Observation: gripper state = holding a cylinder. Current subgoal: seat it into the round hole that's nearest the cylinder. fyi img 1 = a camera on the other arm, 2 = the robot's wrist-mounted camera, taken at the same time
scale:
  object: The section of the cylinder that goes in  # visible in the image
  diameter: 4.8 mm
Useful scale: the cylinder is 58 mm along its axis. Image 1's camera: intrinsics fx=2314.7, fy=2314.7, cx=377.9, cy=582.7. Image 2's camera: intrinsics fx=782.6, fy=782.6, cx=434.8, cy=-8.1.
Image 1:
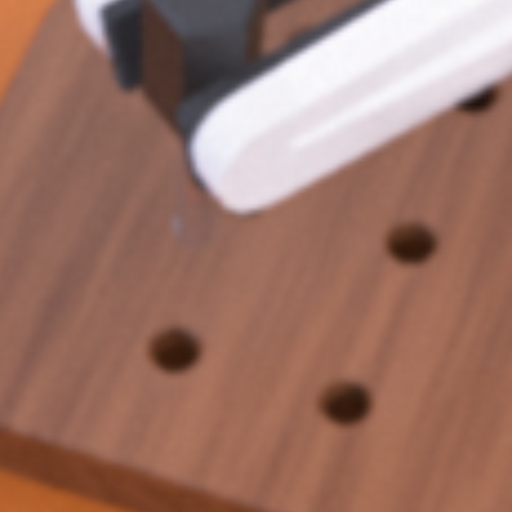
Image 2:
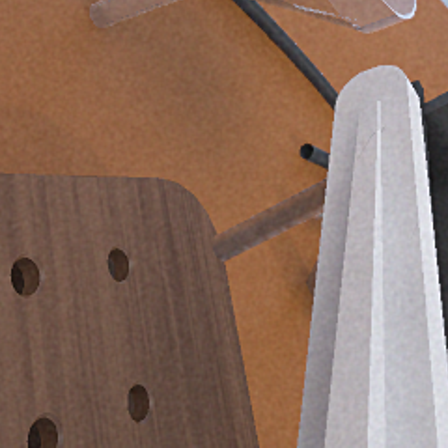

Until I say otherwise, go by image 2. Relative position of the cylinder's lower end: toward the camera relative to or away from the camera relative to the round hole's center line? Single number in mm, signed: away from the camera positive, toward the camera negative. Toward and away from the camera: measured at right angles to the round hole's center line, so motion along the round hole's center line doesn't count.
-4.4

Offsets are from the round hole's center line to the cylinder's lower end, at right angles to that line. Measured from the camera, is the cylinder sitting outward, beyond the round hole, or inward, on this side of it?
Inward

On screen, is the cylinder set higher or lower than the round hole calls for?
lower

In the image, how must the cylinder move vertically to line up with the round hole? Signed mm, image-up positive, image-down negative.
+2.9 mm

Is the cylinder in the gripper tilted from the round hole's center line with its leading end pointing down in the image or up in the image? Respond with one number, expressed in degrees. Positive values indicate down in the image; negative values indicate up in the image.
7

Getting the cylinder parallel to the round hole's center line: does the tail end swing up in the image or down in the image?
Down

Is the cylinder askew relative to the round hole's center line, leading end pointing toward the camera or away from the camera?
Away

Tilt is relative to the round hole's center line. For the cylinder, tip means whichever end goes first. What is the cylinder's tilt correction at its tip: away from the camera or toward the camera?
The tip needs 9° toward the camera.
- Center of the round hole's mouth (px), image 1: x=175, y=348
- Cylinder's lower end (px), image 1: x=195, y=231
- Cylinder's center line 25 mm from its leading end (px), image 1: x=199, y=136
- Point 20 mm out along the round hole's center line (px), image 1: x=156, y=263
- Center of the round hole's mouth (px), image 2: x=120, y=264
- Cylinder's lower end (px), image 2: x=222, y=247
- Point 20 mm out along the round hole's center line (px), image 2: x=211, y=233
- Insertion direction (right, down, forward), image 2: [-0.92, 0.35, 0.20]
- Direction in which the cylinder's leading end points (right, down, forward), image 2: [-0.82, 0.48, 0.31]
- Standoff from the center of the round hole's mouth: 24.0 mm
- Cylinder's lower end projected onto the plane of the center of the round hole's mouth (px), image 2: x=109, y=284
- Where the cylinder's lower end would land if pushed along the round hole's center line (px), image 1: x=214, y=335

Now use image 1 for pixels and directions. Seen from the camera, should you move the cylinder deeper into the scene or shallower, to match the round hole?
Shallower
